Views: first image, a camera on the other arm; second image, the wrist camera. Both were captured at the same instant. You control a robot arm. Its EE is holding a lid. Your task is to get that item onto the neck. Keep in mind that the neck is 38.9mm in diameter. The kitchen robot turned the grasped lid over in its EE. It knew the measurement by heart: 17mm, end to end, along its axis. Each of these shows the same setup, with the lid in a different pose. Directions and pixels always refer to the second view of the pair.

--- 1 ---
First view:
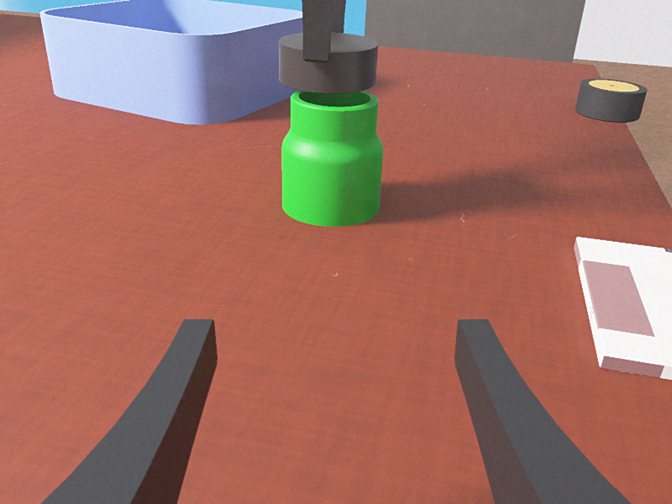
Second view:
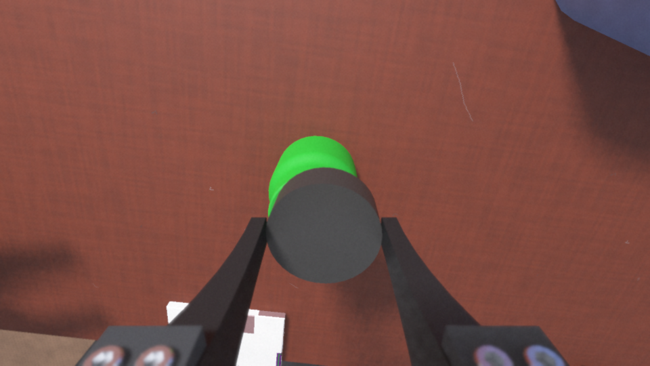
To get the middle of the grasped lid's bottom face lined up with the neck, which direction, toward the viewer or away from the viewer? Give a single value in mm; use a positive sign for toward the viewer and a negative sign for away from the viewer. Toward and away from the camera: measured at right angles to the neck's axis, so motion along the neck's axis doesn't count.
-4.6
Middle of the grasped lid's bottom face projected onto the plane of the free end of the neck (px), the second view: (325,209)

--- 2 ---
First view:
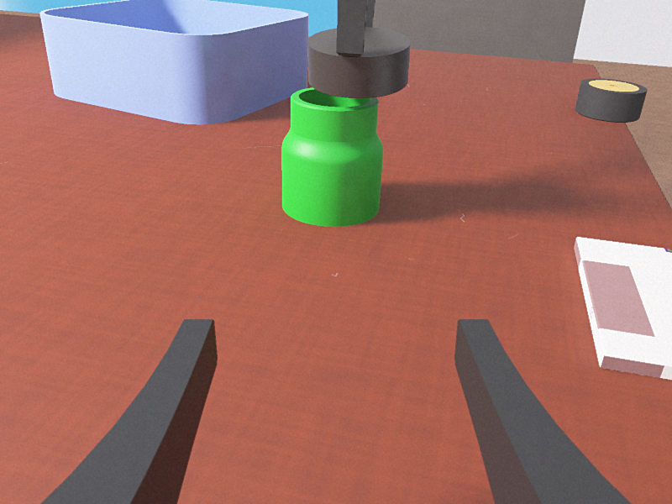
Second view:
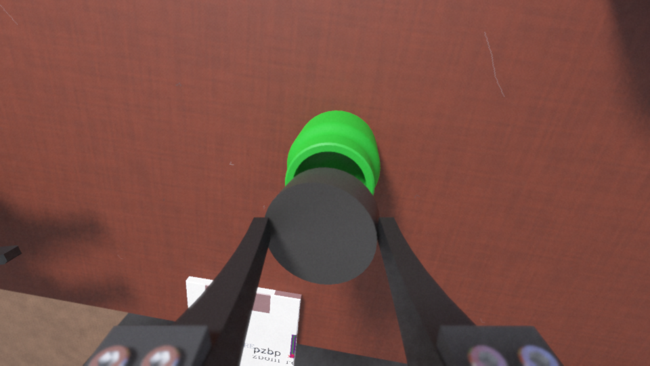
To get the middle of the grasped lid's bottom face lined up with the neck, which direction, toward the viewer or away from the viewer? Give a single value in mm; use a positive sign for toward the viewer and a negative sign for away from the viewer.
9.8
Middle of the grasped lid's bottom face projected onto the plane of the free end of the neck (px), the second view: (329,207)

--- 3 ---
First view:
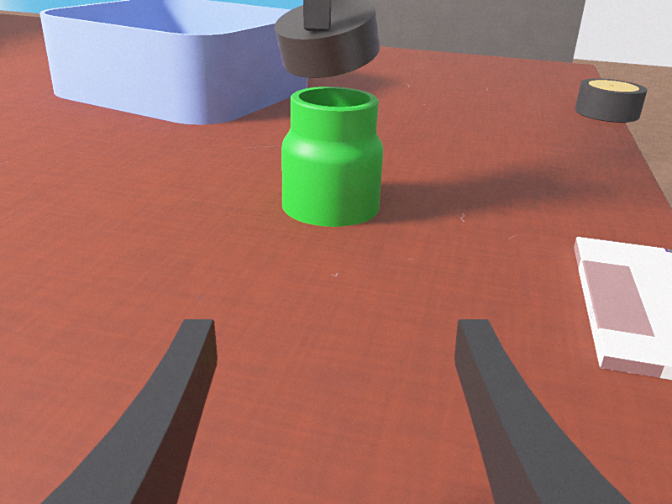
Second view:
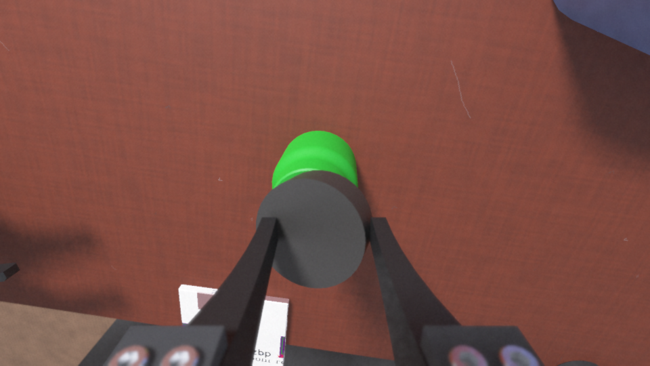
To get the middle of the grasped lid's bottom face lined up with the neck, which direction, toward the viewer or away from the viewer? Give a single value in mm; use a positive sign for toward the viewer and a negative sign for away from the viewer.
-4.1
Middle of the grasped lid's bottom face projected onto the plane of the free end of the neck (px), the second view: (324,201)

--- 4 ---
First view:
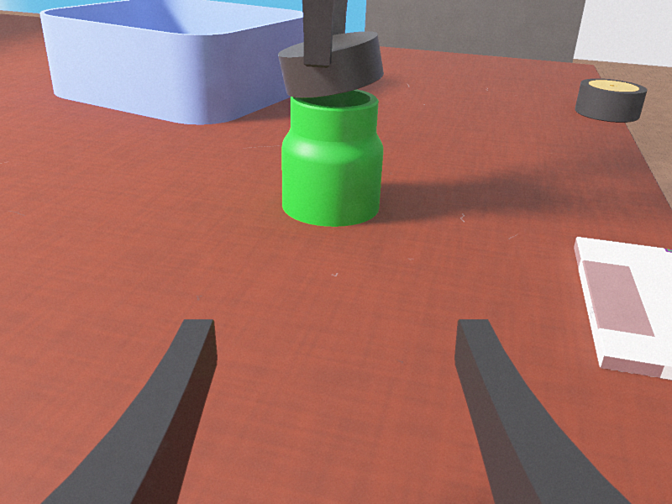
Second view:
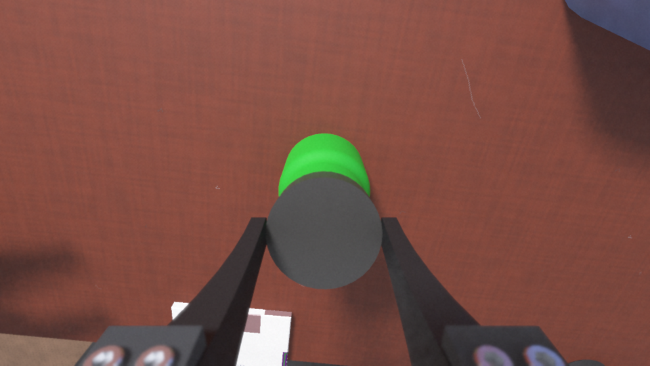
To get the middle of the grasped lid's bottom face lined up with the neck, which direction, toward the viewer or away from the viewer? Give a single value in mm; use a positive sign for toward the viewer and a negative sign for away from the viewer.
-0.1
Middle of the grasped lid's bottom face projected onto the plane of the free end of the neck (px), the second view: (324,214)

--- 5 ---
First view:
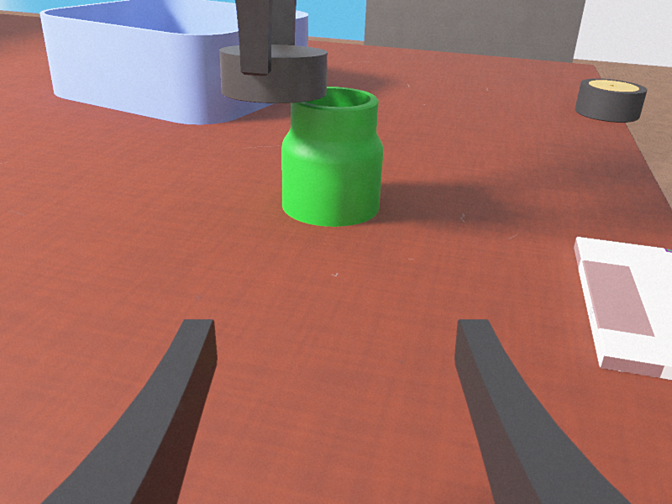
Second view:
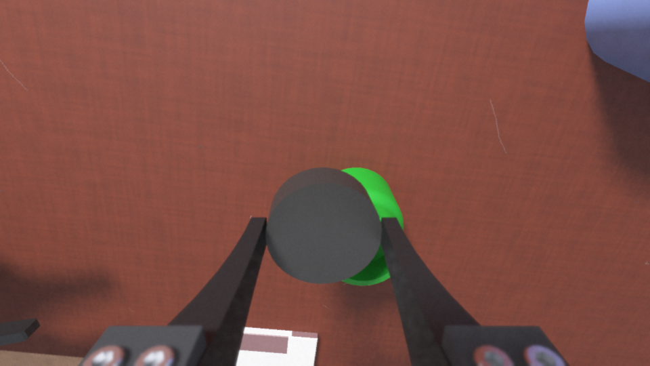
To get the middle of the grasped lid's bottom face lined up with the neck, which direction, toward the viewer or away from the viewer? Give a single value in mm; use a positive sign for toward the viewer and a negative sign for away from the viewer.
-25.1
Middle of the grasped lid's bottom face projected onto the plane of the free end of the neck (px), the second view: (321,209)
